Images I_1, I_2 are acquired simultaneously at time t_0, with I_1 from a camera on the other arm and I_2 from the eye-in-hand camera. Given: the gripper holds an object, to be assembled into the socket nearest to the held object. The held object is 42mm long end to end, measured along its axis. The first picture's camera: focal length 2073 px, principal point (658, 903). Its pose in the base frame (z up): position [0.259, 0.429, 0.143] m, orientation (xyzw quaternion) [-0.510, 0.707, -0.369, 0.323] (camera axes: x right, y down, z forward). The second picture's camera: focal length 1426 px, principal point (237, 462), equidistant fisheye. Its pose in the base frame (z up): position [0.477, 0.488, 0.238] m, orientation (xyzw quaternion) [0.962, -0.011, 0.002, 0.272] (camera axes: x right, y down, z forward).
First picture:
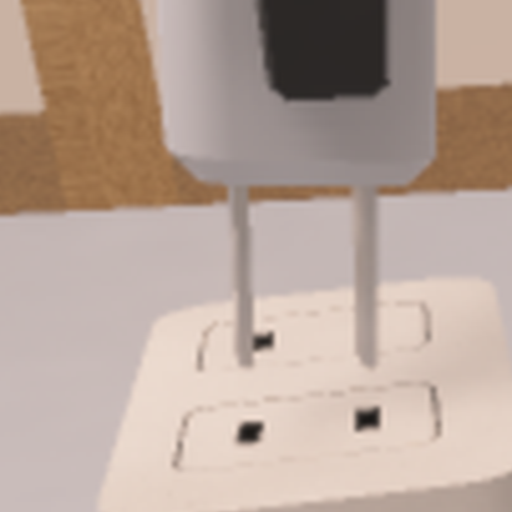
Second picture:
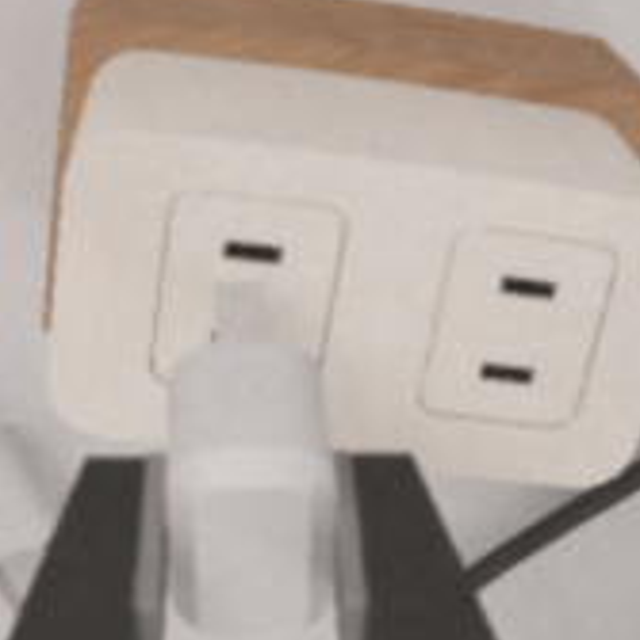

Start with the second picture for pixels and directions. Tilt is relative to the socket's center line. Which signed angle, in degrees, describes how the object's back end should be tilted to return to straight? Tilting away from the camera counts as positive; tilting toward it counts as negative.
-8°

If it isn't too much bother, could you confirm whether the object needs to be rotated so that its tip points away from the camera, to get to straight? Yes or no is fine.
Yes

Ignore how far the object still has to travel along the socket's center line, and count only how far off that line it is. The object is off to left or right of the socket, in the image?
Left

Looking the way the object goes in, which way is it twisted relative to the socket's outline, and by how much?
Counterclockwise, 8°

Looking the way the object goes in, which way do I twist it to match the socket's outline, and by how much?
Clockwise, 8°
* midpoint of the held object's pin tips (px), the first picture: (305, 362)
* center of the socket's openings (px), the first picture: (309, 425)
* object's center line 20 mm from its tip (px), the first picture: (301, 163)
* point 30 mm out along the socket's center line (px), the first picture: (258, 135)
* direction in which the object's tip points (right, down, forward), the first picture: [-0.06, 0.88, 0.47]
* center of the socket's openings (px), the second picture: (246, 297)
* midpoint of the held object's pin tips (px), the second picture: (239, 327)
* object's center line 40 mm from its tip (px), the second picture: (251, 552)
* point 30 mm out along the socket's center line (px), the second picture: (250, 414)
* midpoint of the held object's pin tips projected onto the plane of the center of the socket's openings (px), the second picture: (239, 303)
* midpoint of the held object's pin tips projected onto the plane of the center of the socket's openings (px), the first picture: (317, 427)

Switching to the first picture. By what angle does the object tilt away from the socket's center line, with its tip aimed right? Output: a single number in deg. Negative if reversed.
-8
